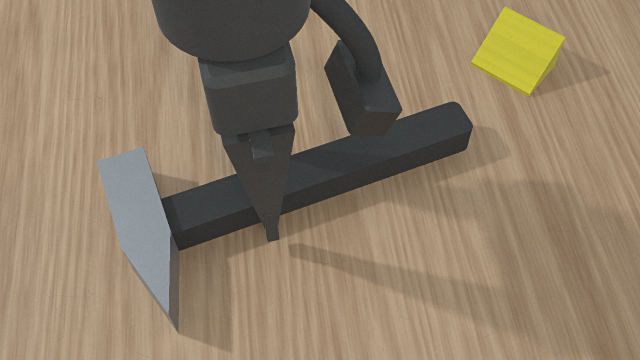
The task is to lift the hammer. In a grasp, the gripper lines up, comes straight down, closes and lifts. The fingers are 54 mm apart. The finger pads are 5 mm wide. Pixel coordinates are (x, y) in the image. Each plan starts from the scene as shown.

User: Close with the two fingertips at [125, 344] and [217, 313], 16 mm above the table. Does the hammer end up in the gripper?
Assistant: No

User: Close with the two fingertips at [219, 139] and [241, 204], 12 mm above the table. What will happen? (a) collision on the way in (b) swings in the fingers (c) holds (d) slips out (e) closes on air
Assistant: a

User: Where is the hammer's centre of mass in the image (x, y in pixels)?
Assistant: [163, 219]
